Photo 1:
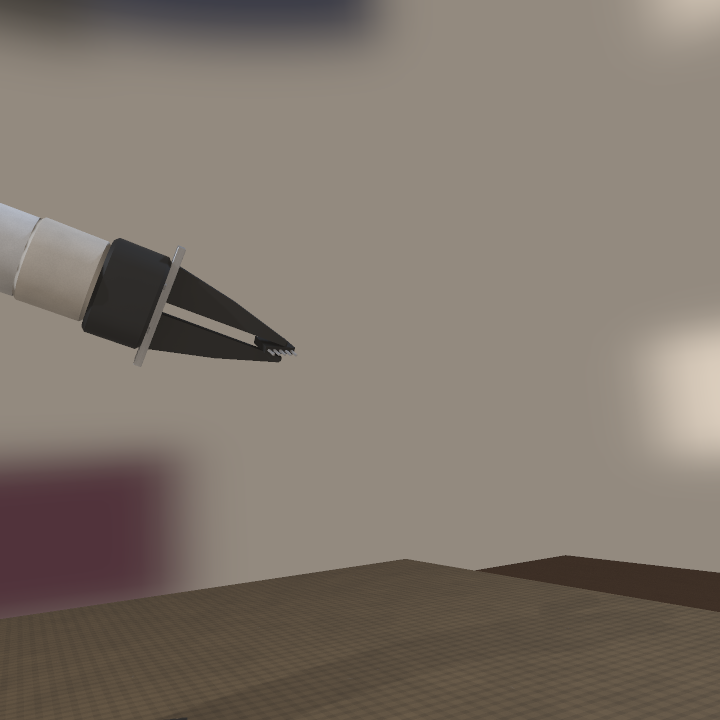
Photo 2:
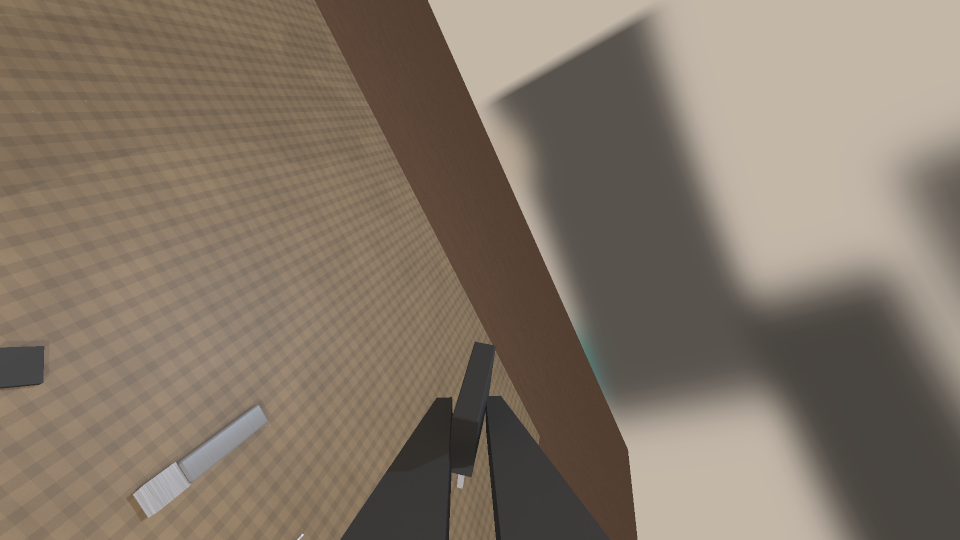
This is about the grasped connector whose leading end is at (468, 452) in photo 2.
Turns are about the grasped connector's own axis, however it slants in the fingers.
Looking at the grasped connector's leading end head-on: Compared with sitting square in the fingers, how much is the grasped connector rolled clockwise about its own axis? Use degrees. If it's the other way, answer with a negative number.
-13
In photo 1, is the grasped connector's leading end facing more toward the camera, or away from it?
Toward
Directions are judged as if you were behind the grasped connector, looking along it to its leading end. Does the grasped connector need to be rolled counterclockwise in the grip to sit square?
Yes
